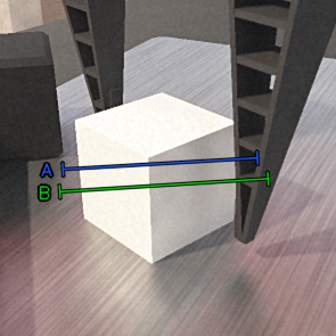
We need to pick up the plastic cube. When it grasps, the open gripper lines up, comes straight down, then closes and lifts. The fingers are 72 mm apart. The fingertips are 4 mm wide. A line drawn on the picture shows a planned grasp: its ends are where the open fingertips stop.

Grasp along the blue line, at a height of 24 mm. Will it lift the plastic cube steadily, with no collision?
Yes
